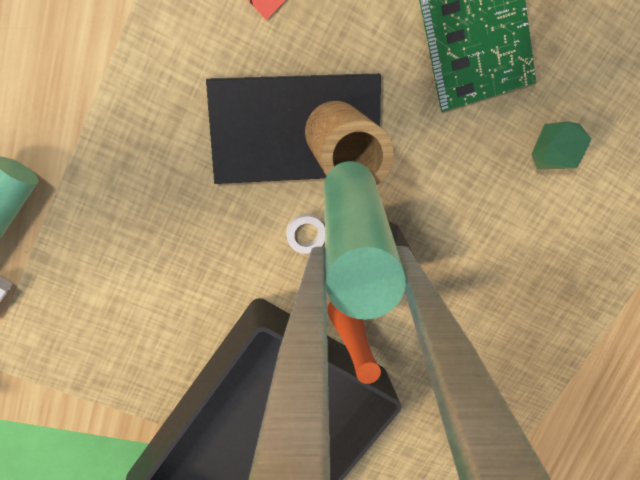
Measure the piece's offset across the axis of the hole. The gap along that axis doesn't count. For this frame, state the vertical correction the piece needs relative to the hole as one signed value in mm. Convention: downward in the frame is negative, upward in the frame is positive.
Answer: +10.9 mm
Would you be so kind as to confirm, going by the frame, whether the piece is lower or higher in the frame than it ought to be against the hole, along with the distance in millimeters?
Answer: Lower, 10.9 mm
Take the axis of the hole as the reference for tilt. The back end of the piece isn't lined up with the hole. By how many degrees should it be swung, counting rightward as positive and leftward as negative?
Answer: +8°
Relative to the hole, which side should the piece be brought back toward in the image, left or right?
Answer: Right
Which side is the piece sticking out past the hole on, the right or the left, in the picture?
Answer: left
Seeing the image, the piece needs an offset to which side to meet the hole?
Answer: The right
